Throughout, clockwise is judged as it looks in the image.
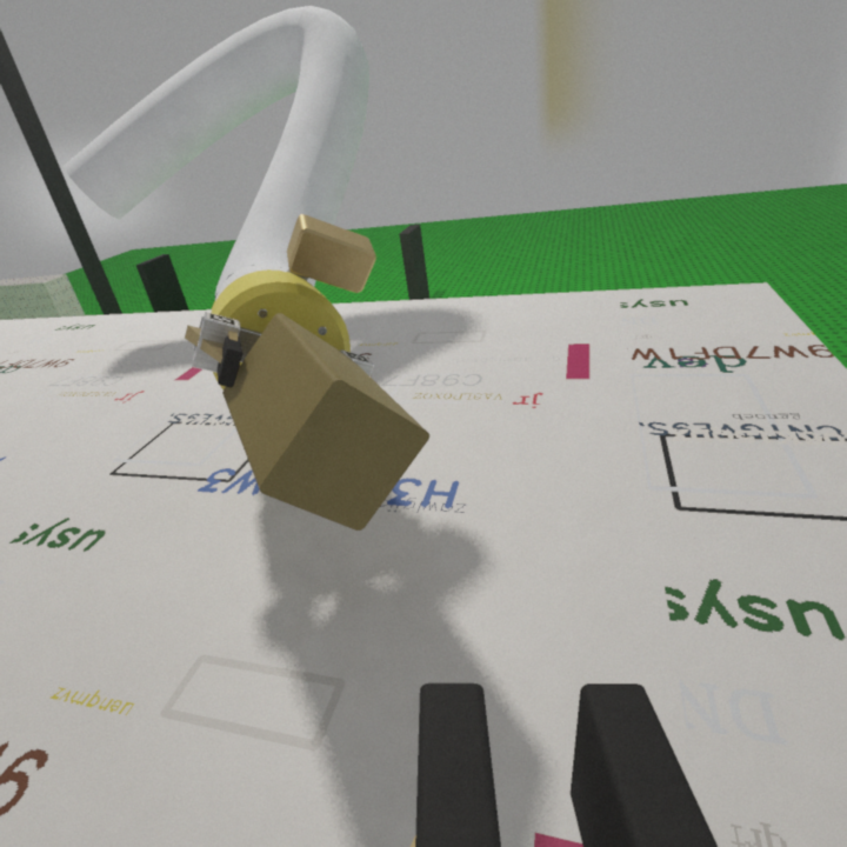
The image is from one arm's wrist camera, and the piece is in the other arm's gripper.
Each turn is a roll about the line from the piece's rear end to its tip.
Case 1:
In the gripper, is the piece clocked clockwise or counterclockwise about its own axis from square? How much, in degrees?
18° clockwise
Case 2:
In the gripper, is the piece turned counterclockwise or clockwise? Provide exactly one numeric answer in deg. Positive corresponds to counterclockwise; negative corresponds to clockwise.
-18
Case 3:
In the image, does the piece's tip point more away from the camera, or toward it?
toward
